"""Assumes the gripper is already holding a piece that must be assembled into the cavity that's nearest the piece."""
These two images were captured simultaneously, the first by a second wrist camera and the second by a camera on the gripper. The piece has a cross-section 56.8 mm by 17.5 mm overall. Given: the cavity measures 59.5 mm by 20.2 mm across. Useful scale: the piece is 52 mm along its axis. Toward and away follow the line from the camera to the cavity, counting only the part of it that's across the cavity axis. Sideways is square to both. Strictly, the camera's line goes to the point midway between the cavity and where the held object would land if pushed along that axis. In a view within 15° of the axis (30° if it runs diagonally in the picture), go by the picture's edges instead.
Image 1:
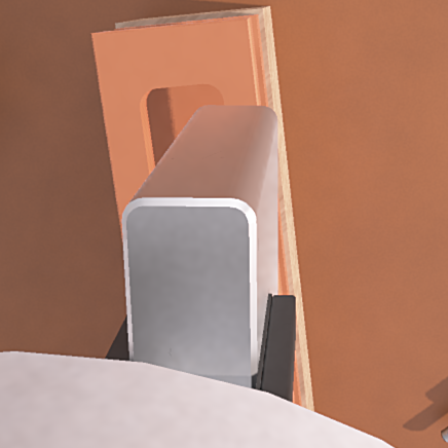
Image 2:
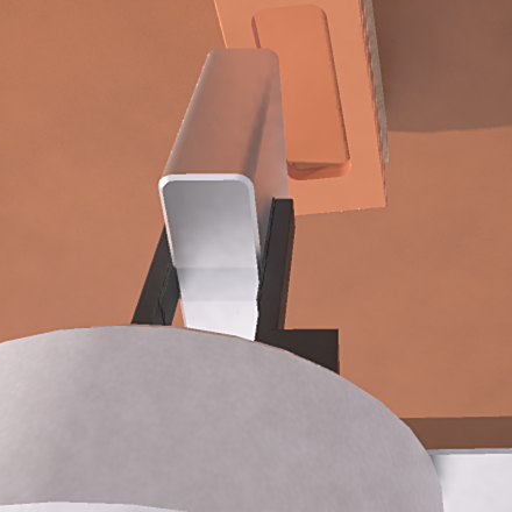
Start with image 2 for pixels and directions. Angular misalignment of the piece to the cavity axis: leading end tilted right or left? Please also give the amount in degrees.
1.0° right
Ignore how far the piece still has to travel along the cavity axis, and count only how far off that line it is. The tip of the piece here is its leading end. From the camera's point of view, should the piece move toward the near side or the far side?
Toward the near side.
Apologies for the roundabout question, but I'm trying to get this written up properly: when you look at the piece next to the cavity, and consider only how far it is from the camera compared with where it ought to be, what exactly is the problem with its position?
It's too far from the camera
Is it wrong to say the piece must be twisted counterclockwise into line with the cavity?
No
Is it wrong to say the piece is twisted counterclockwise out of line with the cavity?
Yes
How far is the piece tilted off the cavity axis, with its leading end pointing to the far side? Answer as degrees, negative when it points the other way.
3.5
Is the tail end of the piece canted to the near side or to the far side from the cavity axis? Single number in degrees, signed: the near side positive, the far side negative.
3.5
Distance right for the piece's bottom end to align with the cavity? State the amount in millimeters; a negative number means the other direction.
12
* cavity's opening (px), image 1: [195, 205]
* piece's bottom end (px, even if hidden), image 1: [237, 232]
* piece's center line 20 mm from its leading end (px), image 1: [225, 278]
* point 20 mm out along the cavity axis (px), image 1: [177, 236]
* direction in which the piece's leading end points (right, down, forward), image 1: [0.00, -0.21, 0.98]
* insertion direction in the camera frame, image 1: [0.00, -0.15, 0.99]
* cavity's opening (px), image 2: [304, 99]
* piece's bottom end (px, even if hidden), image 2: [252, 143]
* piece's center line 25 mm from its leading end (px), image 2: [238, 204]
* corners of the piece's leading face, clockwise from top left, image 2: [209, 49], [275, 49], [288, 224], [232, 224]
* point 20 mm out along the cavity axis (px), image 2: [300, 143]
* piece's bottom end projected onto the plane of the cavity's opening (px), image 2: [259, 102]
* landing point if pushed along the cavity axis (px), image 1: [247, 203]
